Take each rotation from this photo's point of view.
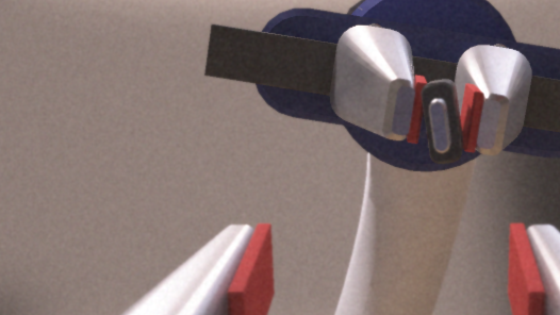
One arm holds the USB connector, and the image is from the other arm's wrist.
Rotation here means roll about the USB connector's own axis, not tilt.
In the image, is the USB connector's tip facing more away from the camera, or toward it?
toward
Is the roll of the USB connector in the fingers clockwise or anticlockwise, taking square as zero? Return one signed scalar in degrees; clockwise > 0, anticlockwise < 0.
-17
